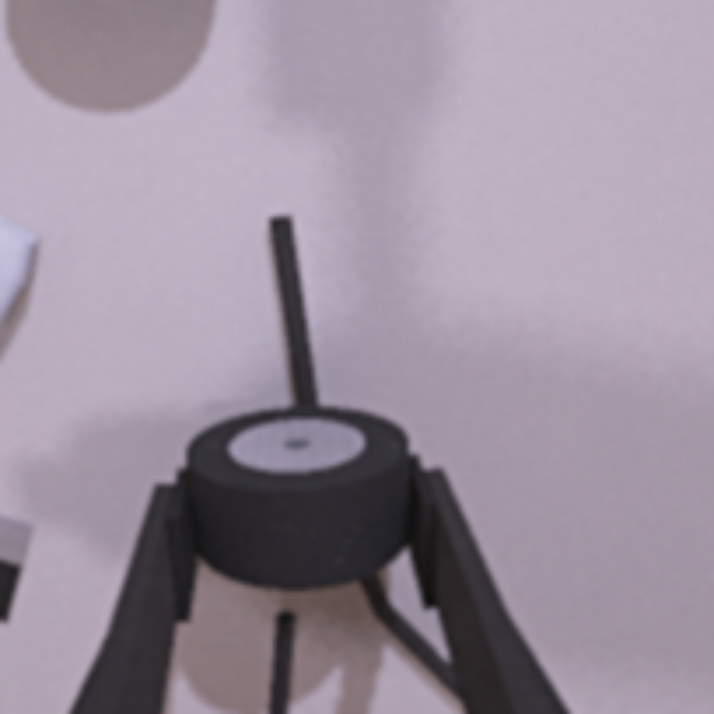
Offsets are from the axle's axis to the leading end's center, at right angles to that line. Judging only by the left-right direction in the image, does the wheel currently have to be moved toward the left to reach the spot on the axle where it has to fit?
Yes
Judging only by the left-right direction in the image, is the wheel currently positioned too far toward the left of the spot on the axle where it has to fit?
No
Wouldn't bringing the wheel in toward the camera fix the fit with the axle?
Yes
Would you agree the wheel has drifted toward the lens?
No
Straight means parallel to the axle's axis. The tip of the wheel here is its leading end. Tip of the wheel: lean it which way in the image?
Left
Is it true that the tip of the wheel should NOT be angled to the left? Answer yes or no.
no
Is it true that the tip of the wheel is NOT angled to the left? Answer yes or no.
yes
